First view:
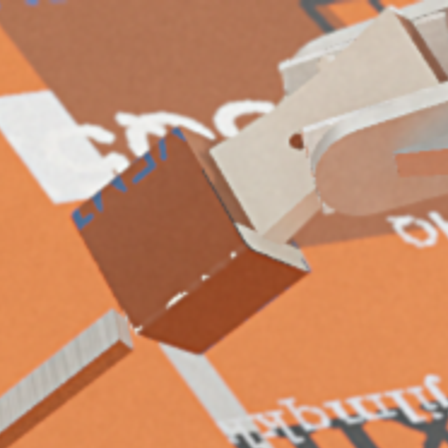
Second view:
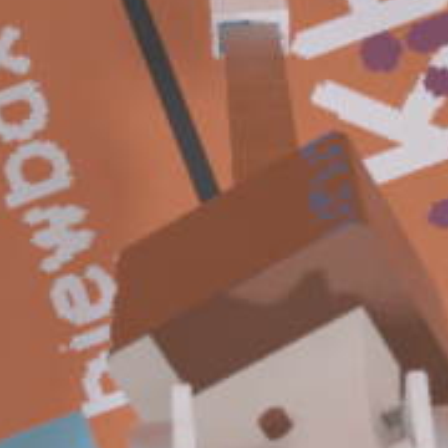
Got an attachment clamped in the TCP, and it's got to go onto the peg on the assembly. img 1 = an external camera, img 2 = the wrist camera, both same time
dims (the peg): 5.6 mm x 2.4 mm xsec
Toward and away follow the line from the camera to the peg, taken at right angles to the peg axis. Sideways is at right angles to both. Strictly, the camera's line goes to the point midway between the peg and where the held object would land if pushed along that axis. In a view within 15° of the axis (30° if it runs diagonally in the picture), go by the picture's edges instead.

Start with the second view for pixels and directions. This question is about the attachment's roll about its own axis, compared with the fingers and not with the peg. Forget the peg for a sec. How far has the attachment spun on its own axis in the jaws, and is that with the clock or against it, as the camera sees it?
28 degrees against the clock
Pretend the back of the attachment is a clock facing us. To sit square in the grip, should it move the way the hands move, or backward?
It should move the way the hands move, 28°.
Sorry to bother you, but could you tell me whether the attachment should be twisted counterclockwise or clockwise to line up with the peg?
Clockwise
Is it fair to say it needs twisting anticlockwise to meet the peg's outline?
No
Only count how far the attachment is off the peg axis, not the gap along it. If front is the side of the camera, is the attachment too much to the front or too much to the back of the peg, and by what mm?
Too much to the front, 3.9 mm.
